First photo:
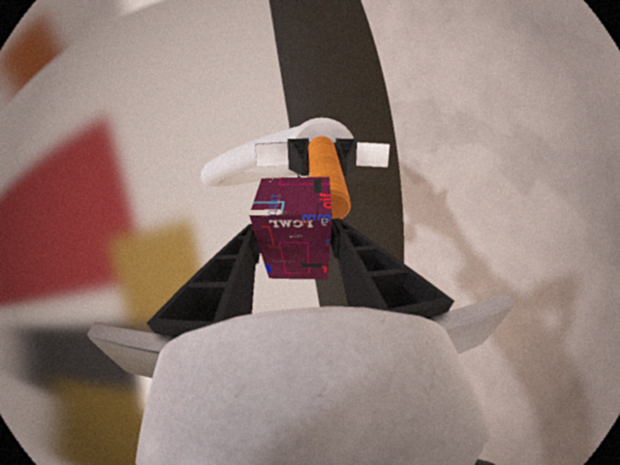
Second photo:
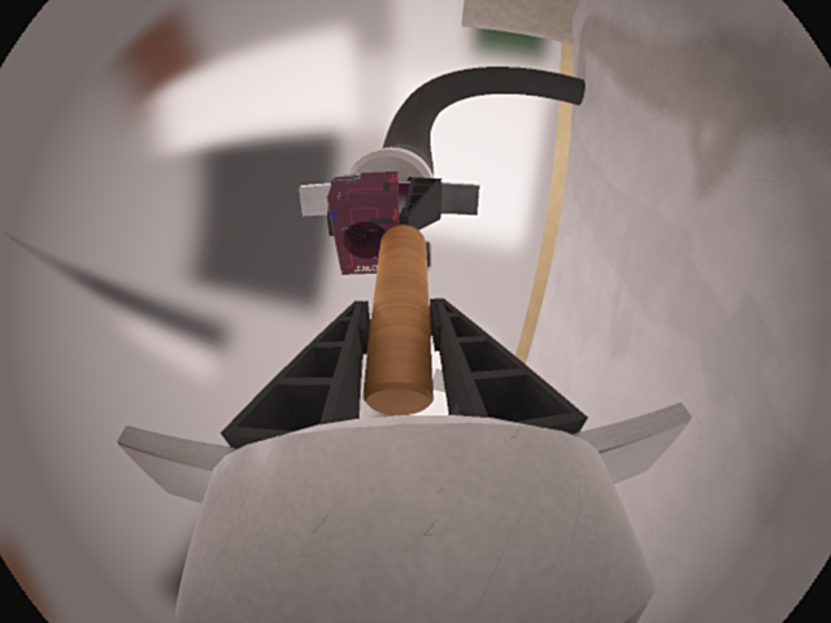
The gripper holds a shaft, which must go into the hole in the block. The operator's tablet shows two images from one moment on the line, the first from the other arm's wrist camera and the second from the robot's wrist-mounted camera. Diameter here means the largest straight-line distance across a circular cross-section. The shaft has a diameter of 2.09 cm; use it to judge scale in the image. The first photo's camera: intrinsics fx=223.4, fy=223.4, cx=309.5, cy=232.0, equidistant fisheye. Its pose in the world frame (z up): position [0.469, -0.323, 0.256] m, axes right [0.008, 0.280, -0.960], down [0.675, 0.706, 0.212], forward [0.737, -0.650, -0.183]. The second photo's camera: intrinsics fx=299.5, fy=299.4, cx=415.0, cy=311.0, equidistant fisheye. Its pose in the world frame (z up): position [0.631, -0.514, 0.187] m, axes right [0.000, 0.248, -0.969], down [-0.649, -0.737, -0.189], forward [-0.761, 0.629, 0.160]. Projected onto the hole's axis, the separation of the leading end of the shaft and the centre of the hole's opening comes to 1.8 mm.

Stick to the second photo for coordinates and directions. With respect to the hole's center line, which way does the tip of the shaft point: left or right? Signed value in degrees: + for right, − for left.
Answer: 3

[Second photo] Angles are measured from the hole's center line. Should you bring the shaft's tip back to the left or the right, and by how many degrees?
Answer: The left, 3°

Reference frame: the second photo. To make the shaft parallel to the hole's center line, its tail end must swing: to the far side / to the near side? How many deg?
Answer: far side, 2°

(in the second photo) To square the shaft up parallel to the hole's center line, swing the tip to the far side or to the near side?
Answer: near side
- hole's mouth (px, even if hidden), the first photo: x=297, y=211
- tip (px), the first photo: x=331, y=208
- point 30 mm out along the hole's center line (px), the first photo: x=300, y=179
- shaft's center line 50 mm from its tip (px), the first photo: x=324, y=164
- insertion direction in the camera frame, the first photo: [-0.03, 0.74, -0.68]
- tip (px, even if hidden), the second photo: x=403, y=242
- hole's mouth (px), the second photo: x=365, y=240
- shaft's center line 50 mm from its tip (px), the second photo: x=400, y=323
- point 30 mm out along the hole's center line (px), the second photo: x=361, y=284
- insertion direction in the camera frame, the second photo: [-0.06, -0.76, 0.65]
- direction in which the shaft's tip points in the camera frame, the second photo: [-0.01, -0.73, 0.68]
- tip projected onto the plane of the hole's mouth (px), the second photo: x=403, y=240
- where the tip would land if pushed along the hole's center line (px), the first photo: x=331, y=211

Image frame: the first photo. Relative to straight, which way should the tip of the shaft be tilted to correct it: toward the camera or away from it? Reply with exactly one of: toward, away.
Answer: away
